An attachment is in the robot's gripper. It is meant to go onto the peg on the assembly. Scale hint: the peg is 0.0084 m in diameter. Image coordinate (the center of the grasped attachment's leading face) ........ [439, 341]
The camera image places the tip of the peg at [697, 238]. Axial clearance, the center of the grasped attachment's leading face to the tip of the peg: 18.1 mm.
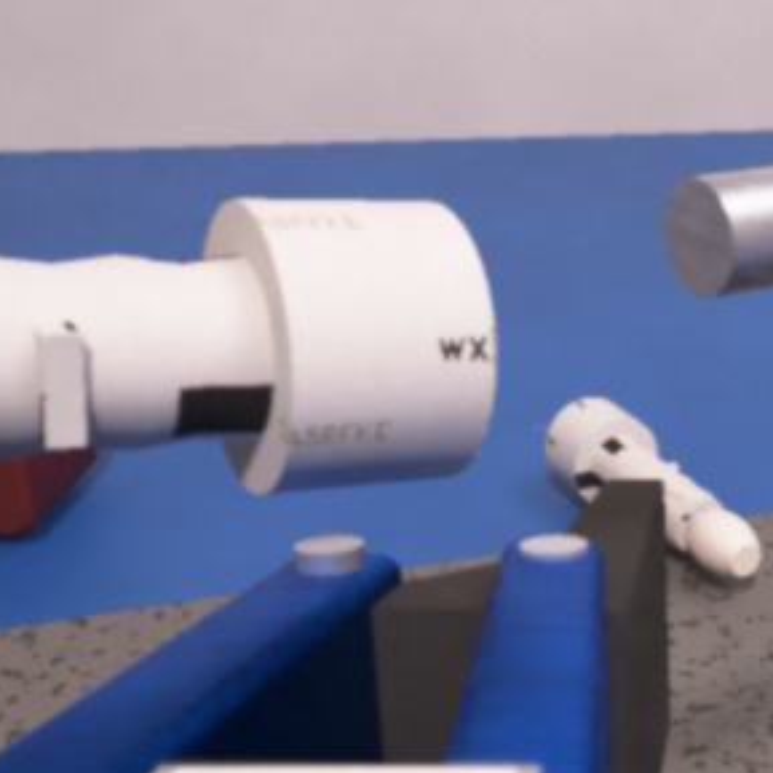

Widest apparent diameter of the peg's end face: 122 px
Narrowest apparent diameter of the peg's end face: 69 px
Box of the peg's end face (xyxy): [663, 177, 733, 298]
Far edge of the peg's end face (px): [665, 244]
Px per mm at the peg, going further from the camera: 8.2
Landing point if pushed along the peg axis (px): [659, 302]
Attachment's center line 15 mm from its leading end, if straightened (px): [220, 380]

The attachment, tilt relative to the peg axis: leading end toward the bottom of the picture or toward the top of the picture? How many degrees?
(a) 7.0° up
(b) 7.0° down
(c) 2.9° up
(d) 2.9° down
b

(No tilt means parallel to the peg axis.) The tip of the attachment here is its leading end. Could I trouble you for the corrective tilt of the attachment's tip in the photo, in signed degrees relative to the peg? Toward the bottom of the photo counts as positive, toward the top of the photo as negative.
-7.0°

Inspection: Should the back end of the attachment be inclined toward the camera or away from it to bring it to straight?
The back end should be inclined 2.3° toward the camera.

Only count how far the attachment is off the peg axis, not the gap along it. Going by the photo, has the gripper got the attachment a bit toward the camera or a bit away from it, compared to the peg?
A bit away from the camera, 6 mm.
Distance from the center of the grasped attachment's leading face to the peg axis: 7 mm
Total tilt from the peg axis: 7.4°
